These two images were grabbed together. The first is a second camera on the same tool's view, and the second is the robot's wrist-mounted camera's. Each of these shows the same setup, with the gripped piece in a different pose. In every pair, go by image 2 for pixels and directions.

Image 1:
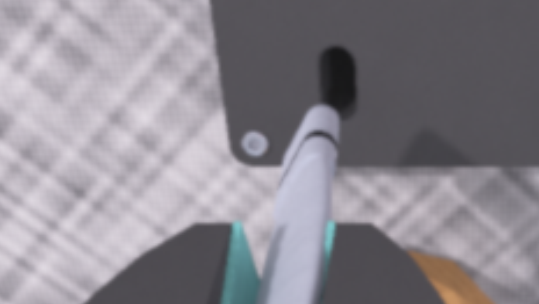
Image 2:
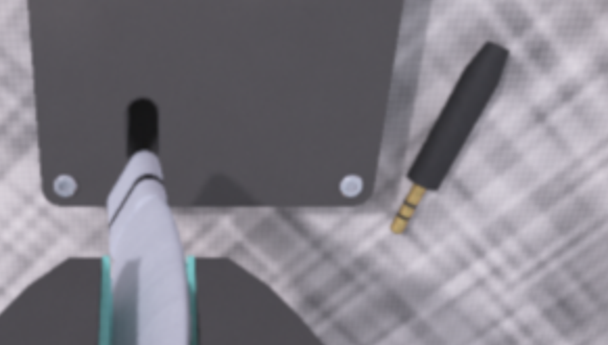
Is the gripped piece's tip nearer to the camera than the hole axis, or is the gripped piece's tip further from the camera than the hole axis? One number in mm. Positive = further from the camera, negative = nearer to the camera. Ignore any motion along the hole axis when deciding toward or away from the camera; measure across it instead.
-0.8
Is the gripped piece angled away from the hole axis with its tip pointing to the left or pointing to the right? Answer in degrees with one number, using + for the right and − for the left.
-4
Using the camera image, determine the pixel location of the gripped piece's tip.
[133, 182]

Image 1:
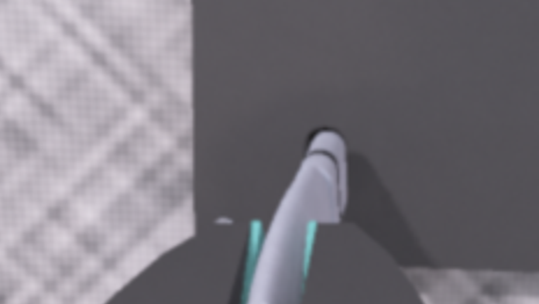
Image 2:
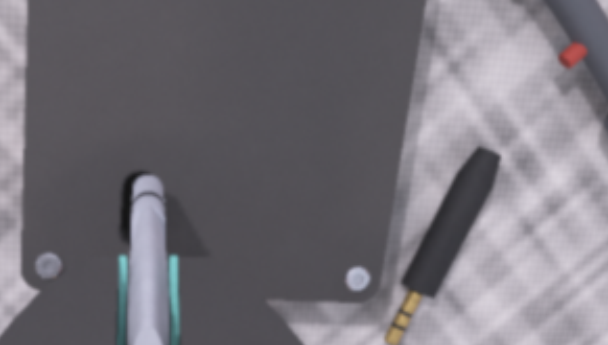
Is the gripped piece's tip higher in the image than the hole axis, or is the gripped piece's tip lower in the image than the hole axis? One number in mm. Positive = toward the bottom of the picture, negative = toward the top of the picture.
-1.4
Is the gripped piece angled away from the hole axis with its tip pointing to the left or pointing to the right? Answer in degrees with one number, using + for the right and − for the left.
6
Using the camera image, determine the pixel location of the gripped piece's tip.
[148, 209]

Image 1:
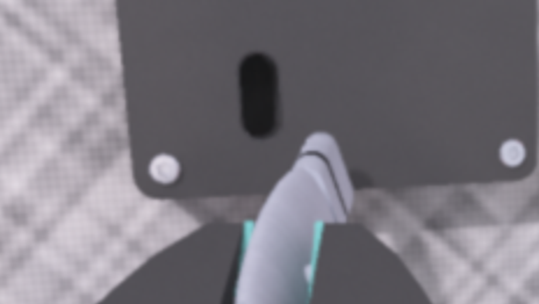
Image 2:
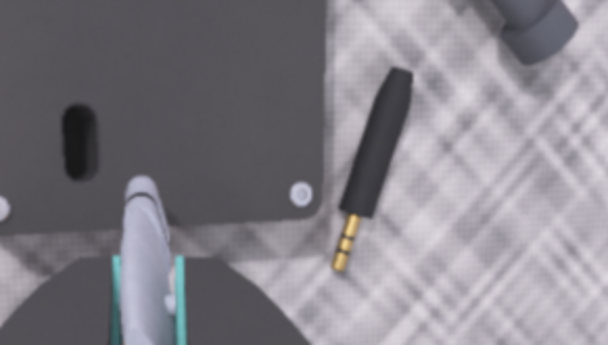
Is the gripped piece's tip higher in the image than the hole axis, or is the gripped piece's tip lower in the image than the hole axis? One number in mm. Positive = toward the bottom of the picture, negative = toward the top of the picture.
12.0
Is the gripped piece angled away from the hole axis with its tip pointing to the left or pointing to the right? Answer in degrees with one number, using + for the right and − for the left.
13
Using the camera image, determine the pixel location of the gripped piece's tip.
[147, 209]

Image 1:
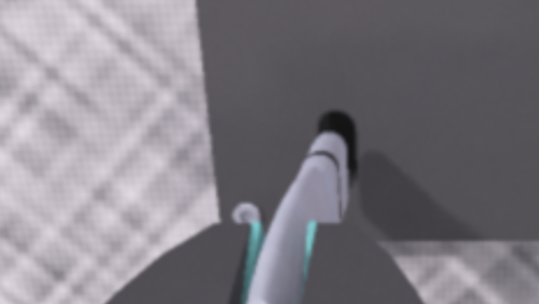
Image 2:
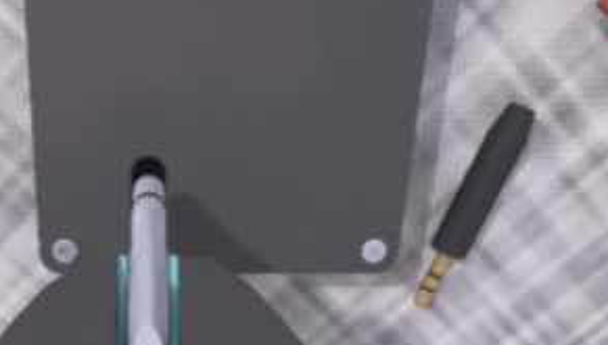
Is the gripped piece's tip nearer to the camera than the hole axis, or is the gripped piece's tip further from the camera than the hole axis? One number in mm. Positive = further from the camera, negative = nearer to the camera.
0.0
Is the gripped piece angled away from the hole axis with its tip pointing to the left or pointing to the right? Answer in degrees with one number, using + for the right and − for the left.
0
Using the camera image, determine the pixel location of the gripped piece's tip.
[149, 211]
